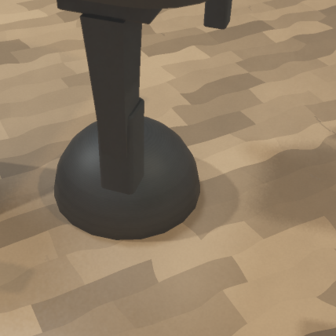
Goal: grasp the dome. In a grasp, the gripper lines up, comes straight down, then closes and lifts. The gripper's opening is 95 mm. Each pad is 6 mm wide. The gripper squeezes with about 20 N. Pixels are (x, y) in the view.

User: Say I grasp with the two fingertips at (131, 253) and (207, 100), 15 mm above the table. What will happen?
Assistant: It slips out as the fingers close.
